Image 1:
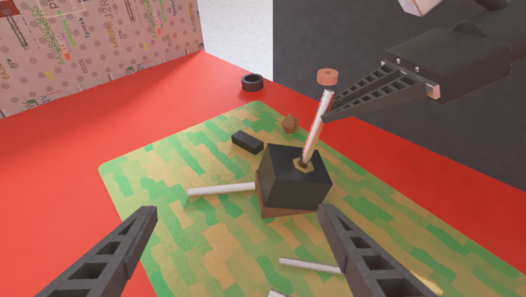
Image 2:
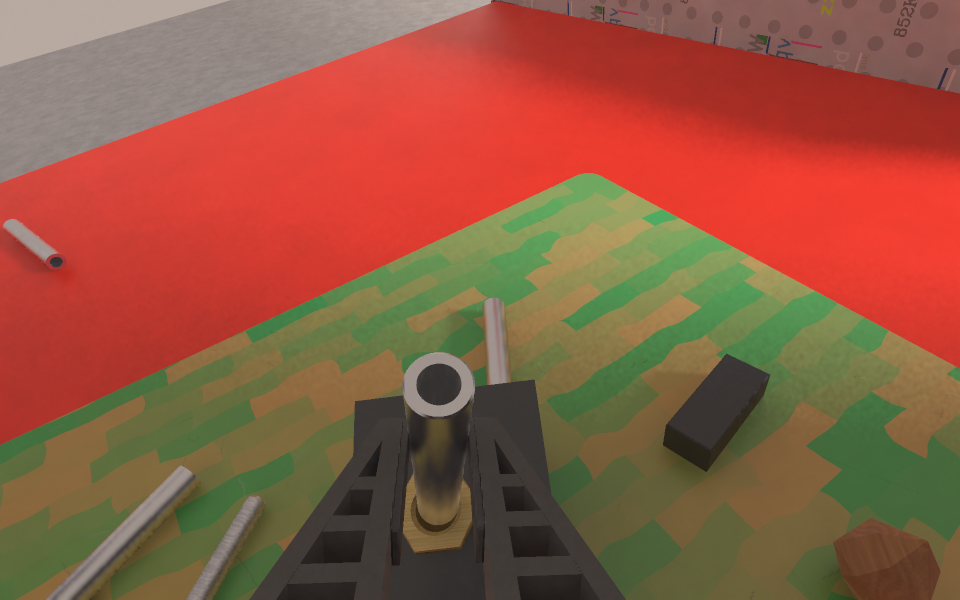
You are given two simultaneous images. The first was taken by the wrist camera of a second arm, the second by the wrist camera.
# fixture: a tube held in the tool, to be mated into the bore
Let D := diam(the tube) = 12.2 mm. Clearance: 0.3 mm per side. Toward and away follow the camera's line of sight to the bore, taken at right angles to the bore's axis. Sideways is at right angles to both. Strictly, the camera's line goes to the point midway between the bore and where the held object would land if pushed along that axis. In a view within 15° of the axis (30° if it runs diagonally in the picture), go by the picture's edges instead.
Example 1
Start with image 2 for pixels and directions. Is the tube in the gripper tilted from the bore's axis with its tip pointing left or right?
Left
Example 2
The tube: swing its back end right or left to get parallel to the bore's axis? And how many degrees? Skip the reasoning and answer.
9° left
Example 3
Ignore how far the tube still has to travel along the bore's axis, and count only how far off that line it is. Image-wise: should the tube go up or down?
Down
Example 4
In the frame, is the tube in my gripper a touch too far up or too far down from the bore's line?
up
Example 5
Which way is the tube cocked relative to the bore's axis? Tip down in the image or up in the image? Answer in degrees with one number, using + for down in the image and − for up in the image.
1
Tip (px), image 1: (304, 160)
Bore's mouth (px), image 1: (303, 164)
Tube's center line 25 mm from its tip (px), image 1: (311, 142)
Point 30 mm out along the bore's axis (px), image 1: (313, 144)
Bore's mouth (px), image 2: (435, 508)
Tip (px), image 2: (438, 503)
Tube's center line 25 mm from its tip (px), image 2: (438, 481)
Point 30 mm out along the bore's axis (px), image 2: (416, 484)
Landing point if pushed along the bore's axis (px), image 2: (440, 506)
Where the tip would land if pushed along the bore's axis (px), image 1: (302, 163)
